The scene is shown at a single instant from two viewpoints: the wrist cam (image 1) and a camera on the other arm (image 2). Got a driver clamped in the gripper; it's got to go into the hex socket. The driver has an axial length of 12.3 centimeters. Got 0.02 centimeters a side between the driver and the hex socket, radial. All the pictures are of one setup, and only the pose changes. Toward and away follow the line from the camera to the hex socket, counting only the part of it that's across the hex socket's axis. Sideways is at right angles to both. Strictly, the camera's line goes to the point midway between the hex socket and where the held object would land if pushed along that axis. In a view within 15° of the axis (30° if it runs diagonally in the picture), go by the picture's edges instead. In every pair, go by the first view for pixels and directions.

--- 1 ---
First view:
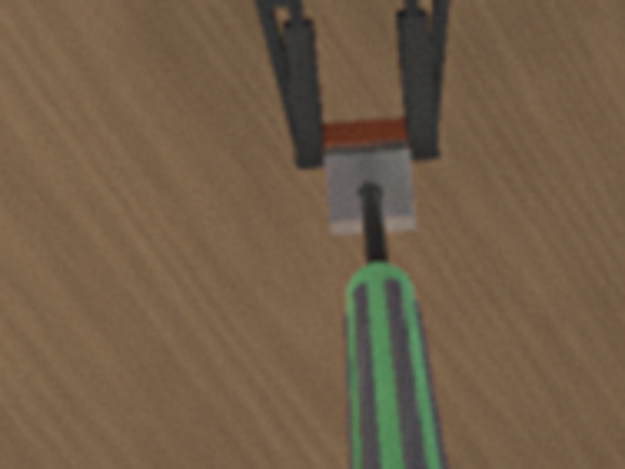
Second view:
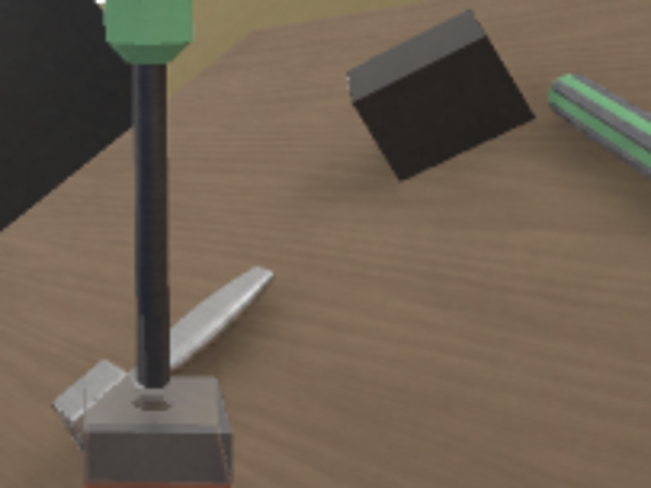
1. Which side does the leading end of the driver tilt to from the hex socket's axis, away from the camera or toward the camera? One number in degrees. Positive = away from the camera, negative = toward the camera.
0
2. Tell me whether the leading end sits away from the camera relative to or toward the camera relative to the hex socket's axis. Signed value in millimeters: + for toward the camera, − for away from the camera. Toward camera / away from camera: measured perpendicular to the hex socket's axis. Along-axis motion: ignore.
0.2
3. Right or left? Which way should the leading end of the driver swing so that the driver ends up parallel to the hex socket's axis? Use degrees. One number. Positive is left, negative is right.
0
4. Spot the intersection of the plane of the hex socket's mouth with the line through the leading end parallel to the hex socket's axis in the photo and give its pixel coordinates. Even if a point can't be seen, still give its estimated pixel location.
(370, 191)

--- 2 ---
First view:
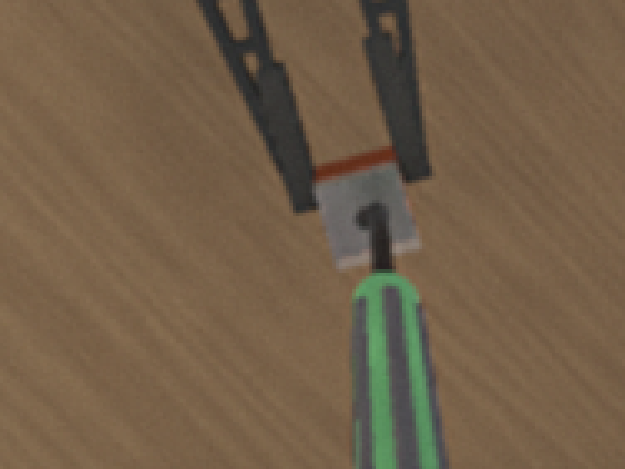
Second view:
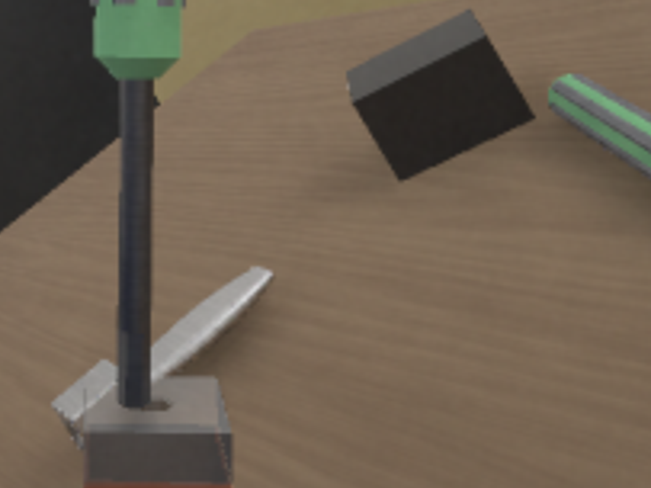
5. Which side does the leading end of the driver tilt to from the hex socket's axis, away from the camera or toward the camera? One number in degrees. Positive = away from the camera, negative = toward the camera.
-5
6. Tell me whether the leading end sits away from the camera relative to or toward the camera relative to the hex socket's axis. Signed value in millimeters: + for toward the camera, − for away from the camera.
1.8
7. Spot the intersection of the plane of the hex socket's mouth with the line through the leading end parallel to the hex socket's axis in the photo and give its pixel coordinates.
(377, 210)

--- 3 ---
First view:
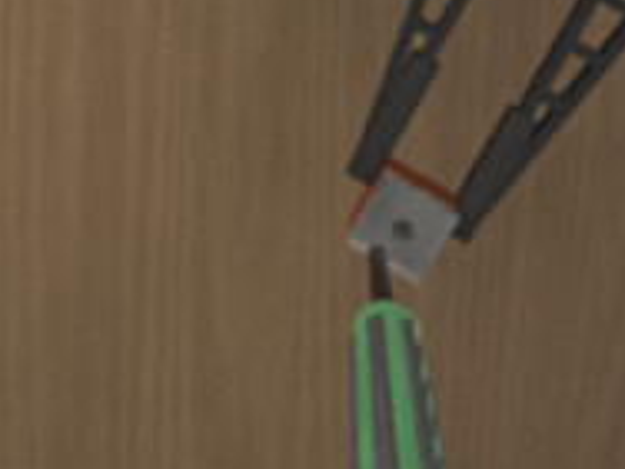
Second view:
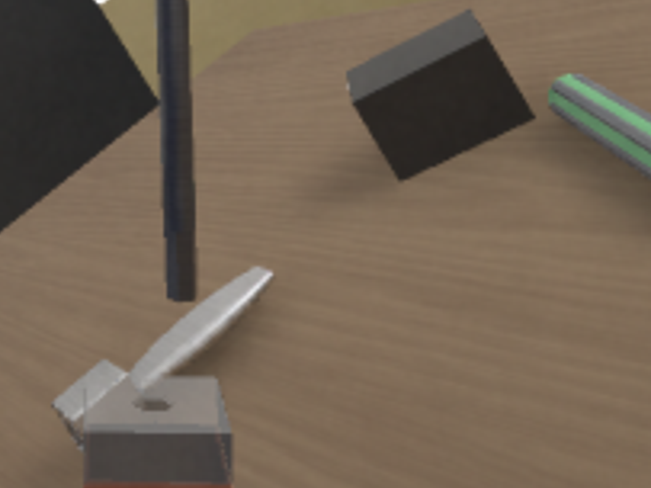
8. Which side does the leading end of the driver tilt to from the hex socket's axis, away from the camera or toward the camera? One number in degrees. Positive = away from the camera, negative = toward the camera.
1
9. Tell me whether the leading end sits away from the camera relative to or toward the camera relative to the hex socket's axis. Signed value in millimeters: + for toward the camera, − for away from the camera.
-1.4
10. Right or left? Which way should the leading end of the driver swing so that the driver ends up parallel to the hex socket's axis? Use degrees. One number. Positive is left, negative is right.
-2
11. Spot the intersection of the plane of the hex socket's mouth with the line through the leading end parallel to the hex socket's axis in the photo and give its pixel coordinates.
(377, 236)

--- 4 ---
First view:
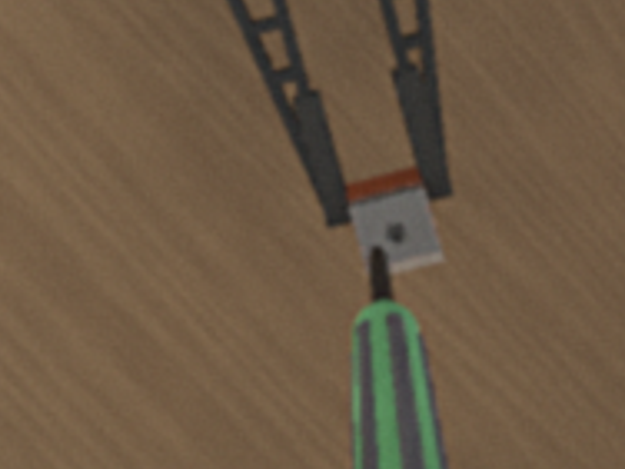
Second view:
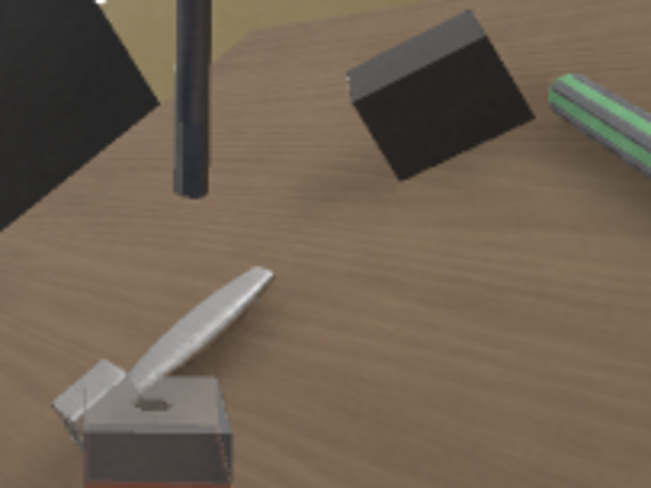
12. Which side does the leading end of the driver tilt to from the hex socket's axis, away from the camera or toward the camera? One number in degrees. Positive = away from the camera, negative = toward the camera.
0
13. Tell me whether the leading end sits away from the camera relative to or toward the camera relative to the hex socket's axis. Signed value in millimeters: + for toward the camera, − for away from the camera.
5.2
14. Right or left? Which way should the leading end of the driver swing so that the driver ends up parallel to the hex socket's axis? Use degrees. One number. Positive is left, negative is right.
1
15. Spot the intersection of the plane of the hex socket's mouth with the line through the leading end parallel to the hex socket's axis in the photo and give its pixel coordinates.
(371, 217)

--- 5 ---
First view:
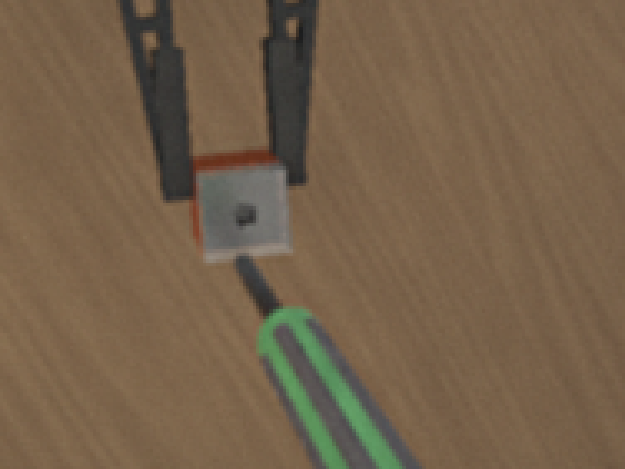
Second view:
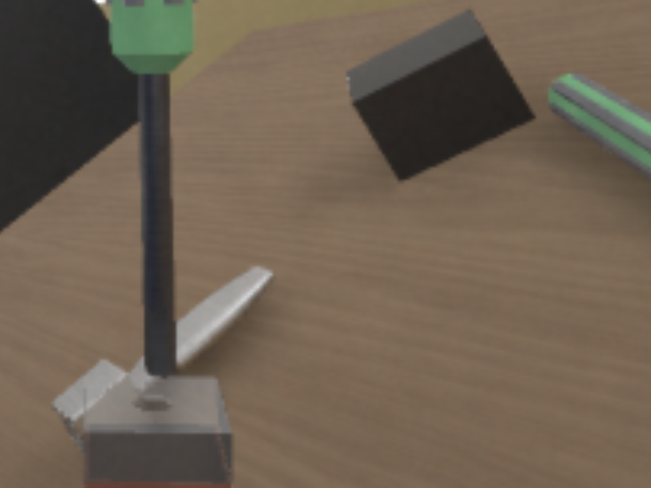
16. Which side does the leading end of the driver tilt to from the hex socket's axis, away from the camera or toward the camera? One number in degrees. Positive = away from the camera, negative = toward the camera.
-1
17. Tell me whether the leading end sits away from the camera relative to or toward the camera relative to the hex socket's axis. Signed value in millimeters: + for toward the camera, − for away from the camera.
-8.3
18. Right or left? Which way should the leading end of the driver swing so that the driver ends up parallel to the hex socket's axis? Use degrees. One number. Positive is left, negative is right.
-1
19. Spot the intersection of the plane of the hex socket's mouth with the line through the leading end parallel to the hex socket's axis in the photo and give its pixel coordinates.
(242, 262)

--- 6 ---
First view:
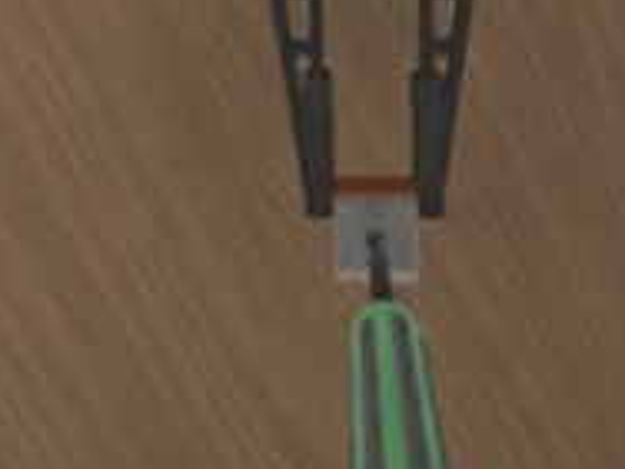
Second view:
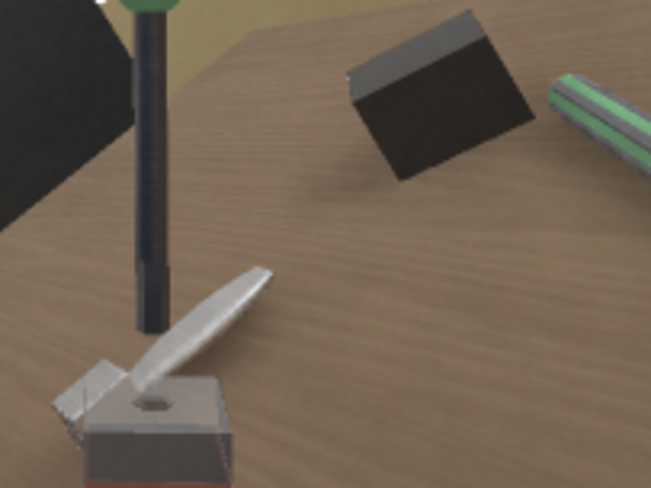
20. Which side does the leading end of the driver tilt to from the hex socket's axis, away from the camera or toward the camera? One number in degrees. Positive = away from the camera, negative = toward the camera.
0
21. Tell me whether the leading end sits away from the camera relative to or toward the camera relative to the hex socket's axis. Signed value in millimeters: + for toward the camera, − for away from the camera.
0.0
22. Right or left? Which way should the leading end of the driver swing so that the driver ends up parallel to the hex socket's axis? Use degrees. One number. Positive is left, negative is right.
0
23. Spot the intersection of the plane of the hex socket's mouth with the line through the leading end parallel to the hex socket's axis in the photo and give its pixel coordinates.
(376, 241)
